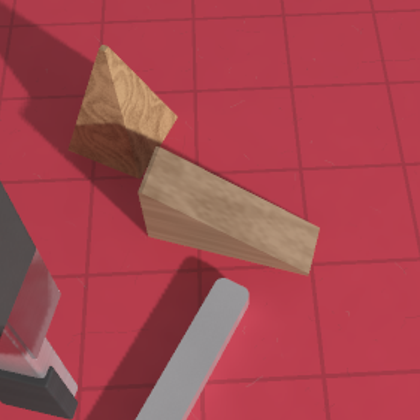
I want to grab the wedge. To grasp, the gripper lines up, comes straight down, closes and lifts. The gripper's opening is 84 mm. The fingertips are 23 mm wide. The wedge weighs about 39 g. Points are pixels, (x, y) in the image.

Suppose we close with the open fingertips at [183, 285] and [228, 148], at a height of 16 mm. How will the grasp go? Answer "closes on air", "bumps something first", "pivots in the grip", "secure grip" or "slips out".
secure grip
